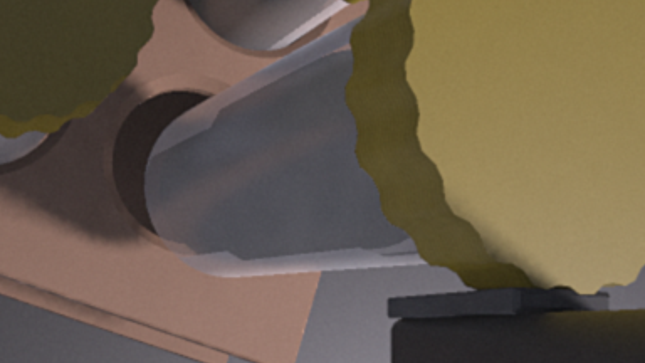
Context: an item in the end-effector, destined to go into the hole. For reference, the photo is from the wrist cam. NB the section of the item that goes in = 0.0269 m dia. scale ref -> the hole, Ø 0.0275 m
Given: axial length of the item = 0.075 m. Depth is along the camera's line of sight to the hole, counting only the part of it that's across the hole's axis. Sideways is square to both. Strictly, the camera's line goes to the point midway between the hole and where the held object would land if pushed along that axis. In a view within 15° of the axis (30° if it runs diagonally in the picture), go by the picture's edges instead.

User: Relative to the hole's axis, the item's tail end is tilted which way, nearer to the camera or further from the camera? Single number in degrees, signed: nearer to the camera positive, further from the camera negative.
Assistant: -0.1
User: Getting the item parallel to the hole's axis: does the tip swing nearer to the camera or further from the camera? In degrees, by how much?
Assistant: further, 0.1°
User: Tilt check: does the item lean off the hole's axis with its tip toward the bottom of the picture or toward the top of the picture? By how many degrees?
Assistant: up, 2.4°
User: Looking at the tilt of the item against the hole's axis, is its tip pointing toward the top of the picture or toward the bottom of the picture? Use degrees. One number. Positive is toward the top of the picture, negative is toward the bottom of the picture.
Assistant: 2.4
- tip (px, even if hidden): [227, 189]
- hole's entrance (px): [193, 162]
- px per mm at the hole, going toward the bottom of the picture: 5.9
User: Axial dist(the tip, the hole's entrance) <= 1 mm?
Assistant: no
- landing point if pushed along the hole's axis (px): [194, 203]
